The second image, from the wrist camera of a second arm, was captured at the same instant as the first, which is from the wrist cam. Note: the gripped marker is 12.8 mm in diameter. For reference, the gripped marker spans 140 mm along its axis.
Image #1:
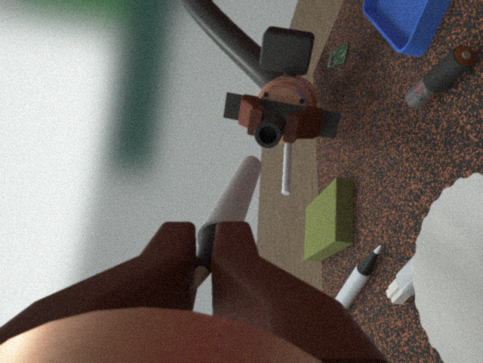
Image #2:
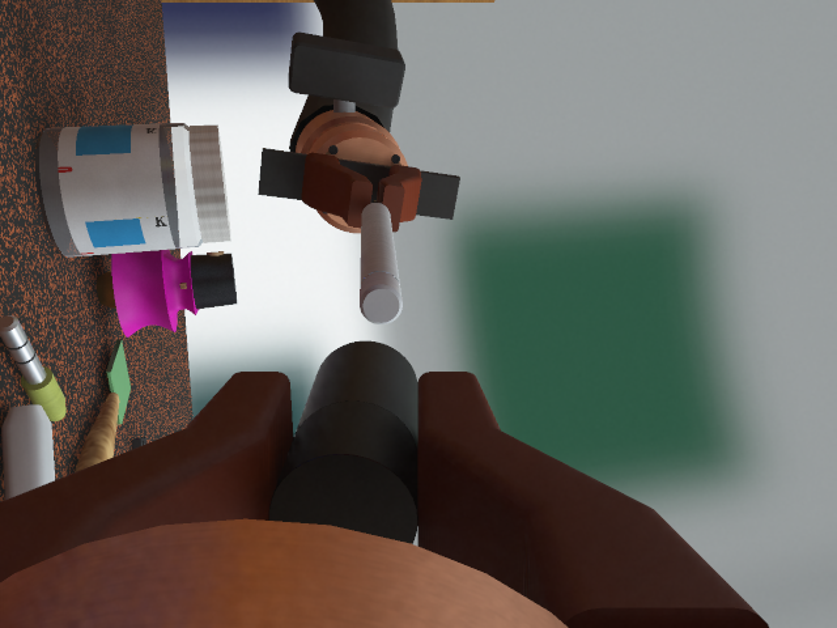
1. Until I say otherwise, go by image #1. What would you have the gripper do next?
Tilt the gripped marker's tail end 5° to the left and 3° toward the bottom of the picture, pivoting on its leading end. Move the gripped marker 4.7 mm toward the top of the picture. Then push it straight in.
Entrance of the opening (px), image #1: [267, 135]
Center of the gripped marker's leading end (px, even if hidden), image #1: [250, 166]
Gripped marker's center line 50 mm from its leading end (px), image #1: [240, 188]
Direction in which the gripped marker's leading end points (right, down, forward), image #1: [0.12, -0.25, 0.96]
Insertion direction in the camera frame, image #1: [0.20, -0.30, 0.93]
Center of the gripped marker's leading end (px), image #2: [381, 306]
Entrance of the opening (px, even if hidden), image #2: [366, 388]
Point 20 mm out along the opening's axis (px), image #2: [373, 352]
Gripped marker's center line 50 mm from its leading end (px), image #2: [378, 256]
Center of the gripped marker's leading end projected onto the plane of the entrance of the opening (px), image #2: [363, 409]
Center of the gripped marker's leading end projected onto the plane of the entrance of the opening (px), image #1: [267, 141]
